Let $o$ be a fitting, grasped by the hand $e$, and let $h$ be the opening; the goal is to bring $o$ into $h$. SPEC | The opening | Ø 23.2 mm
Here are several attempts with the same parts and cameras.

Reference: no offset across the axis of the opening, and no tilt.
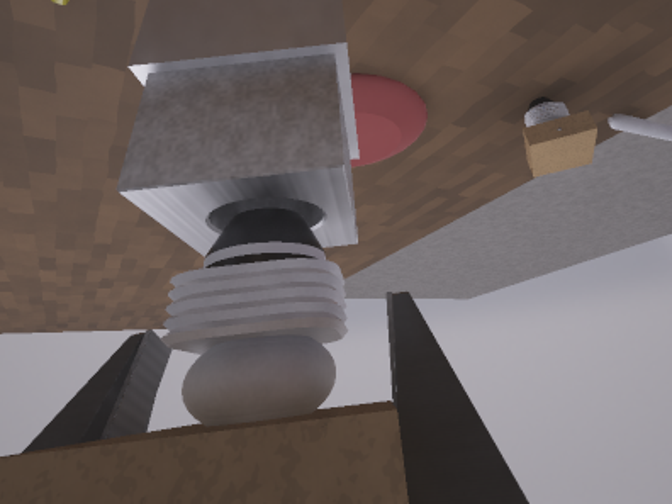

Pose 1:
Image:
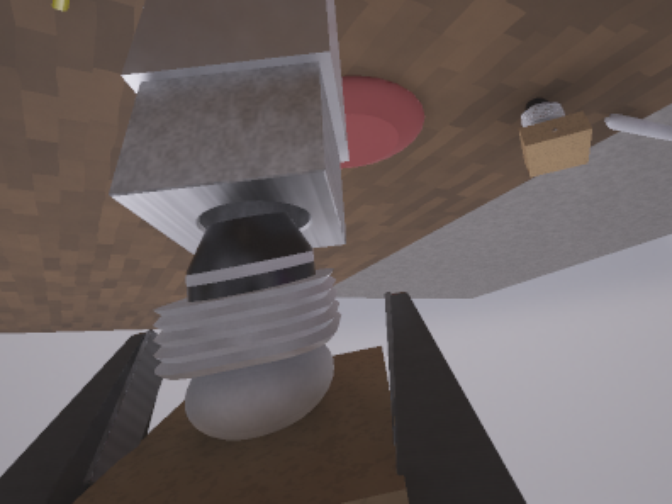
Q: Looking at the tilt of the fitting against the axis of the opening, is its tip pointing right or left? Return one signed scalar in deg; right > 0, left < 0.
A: -8.7
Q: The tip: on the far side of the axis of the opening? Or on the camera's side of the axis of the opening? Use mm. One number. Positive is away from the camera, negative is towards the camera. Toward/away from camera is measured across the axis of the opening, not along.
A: -9
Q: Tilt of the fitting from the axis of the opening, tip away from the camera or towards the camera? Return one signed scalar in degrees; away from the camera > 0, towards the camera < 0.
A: -15.7

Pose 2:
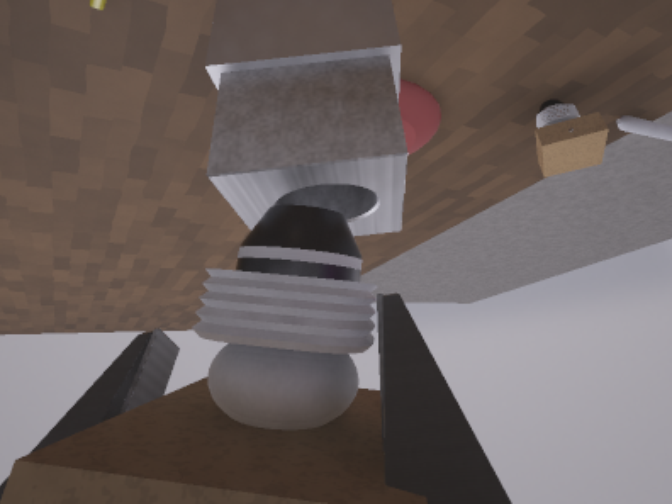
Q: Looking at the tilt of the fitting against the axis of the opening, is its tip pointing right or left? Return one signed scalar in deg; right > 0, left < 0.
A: 9.4
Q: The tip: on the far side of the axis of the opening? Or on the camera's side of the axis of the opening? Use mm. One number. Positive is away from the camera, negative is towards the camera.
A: -11
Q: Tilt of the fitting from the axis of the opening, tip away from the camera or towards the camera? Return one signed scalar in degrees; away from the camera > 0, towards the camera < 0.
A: -11.2

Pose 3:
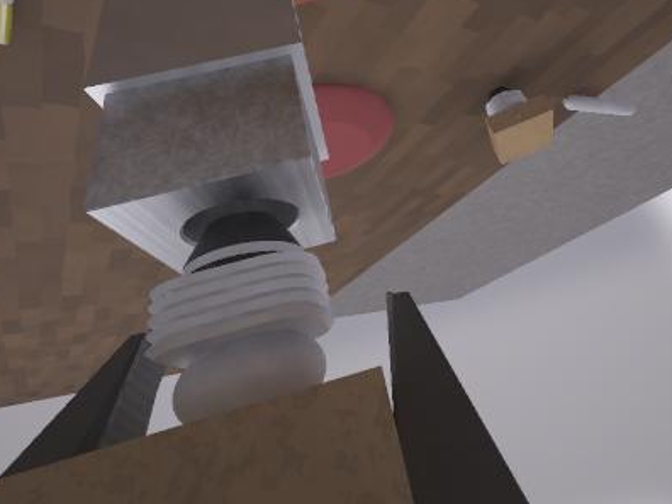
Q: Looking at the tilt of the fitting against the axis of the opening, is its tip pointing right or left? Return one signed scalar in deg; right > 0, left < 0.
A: 0.0
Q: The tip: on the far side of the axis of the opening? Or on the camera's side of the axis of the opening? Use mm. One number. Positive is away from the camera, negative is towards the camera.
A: 0
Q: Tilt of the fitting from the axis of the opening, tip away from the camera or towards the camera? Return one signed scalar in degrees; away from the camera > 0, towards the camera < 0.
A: 0.1
